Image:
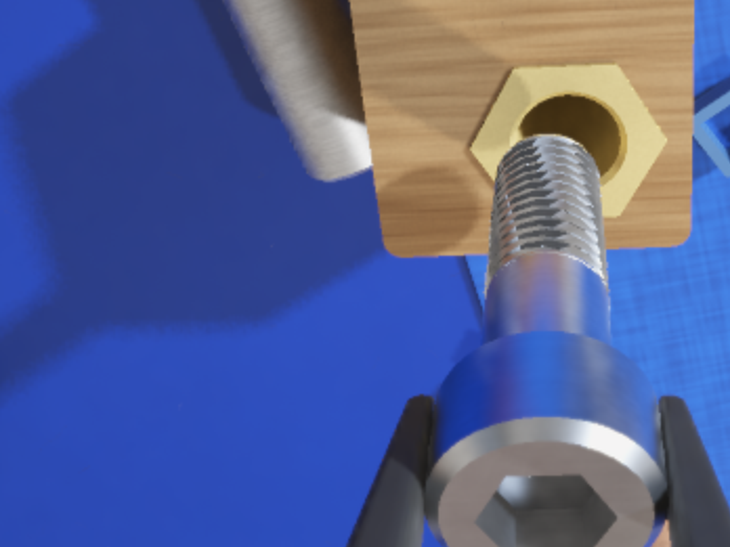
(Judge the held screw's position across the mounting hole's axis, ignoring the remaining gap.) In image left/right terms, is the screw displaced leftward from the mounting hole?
Yes
